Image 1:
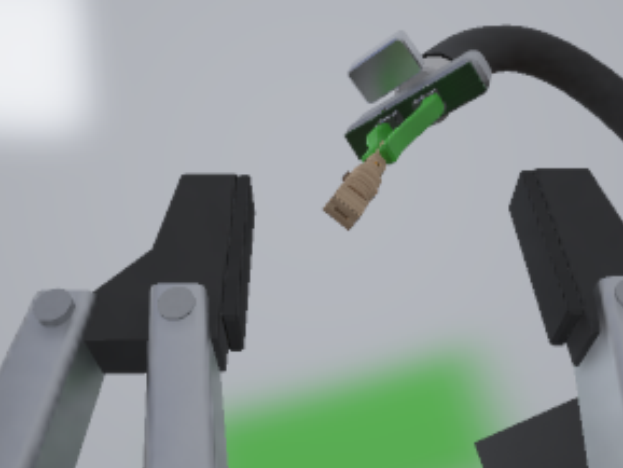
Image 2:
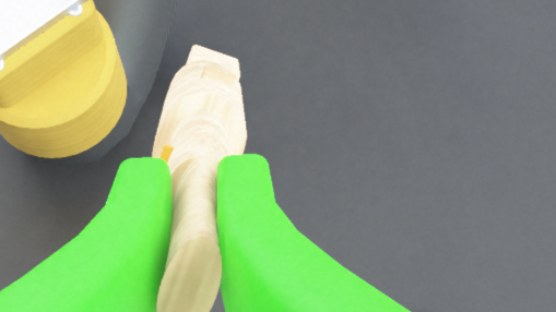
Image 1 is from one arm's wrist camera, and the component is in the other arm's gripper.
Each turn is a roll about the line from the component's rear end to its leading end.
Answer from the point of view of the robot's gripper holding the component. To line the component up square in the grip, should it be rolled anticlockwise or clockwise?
anticlockwise
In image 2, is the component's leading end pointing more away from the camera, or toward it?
away
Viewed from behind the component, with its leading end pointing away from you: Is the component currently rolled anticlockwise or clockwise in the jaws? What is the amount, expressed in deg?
21.2 degrees clockwise
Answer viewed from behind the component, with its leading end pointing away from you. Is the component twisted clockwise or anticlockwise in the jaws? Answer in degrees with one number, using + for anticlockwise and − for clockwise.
-21.2
